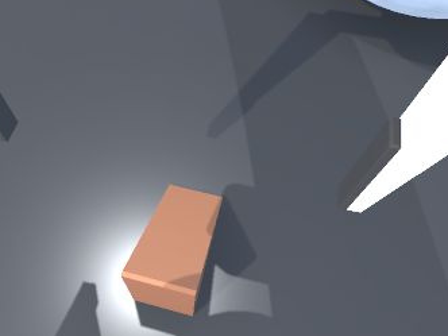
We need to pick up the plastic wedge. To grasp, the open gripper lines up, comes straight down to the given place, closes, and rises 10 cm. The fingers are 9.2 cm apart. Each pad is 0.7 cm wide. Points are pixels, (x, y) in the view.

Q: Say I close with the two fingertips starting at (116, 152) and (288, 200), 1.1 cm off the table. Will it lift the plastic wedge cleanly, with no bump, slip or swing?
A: No.
